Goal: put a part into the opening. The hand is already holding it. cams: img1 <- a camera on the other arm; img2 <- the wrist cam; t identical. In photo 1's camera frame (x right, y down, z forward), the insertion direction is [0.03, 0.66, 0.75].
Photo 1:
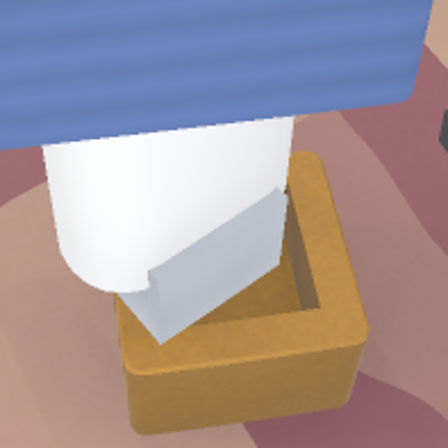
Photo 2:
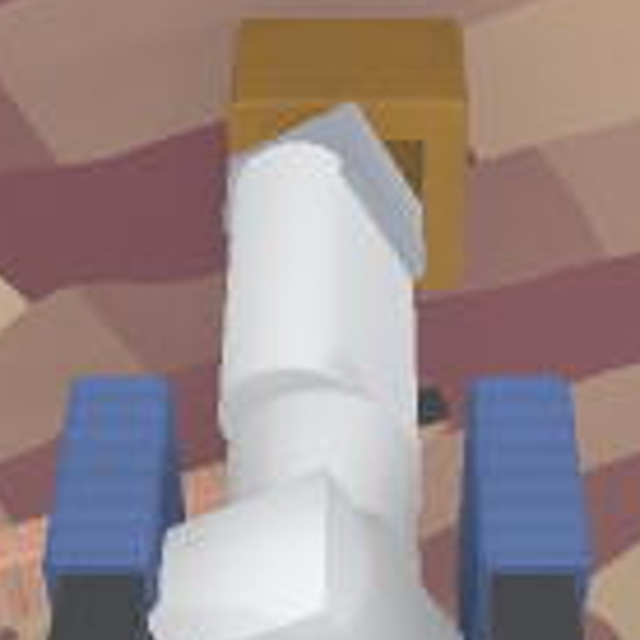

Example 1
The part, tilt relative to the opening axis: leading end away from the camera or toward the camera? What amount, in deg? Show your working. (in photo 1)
If it were straight, the part would be seen about 33° from end-on
It's seen about 33° from end-on
Its tail end leans 33 - 33 = 0°
Answer: 0 deg
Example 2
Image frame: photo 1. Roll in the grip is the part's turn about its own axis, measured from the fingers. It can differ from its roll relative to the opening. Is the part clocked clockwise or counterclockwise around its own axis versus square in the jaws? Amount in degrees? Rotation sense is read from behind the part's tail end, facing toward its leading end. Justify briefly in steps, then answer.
Across its leading end, its midline runs from [119, 293] to [229, 222]
Square in the fingers, that would run from [106, 266] to [243, 248]
So it's rolled about 29° counterclockwise
Answer: counterclockwise, 29 deg
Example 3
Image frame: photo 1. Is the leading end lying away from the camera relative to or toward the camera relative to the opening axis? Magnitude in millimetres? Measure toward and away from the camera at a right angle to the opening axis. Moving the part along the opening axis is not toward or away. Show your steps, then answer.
Photo 1: leading end at [175, 257], opening at [230, 253]
Photo 2: leading end at [326, 178], opening at [348, 201]
Let g be the gap along the axis, d the offset away from photo 1's camera, and s the offset to the right in photo 1
s ≈ -5.9 mm
In photo 1 it looks -0.8 mm out along the axis: 0.55 g + 0.84 d + 0.04 s = -0.8
In photo 2 it looks -2.4 mm across the axis (right is positive): 0.98 d - 0.17 s = -2.4
Solving: g = 4.3 mm, d = -3.5 mm
Answer: toward, 3.5 mm
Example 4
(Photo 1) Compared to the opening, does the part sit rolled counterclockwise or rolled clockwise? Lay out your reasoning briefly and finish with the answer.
Across its leading end, its midline runs from [119, 293] to [229, 222]
Matched to the opening, that would run from [106, 266] to [243, 248]
So it's rolled about 29° counterclockwise
Answer: counterclockwise
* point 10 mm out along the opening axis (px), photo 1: [233, 200]
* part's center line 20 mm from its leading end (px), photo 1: [173, 136]
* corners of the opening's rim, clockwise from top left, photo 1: [145, 201], [288, 183], [320, 308], [165, 329]
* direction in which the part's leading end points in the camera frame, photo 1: [0.03, 0.66, 0.75]
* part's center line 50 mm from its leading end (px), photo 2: [321, 518]
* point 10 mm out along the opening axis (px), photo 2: [348, 257]
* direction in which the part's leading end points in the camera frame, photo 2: [0.00, -0.75, 0.67]
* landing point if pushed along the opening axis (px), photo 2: [327, 154]
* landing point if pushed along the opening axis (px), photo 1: [176, 279]
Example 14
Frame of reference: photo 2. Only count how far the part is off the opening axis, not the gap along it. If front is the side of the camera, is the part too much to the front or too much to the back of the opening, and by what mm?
Too much to the front, 6.4 mm.
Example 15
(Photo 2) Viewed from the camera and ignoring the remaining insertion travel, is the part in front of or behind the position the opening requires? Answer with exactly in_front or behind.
in_front
